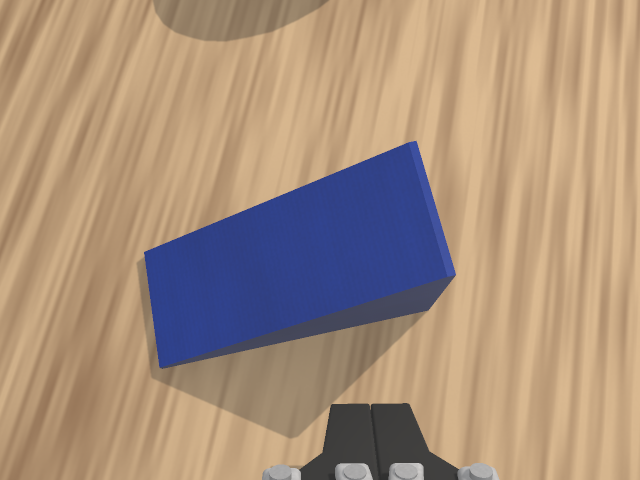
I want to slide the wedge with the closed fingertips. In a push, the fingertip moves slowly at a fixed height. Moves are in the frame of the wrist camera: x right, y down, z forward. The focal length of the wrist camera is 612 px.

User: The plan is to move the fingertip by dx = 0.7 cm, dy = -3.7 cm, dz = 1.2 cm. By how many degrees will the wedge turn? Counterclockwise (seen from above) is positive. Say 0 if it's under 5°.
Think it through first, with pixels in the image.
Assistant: The push goes from [370, 422] to [393, 269].
In the image, it goes mostly up.
The center of mass is at [321, 261].
The push's line passes right of the center of mass.
Pushing up, right of the center of mass, turns it counterclockwise.
Answer: 20

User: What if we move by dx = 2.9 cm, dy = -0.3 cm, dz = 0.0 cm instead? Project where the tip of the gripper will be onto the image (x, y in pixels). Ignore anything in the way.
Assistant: [486, 409]
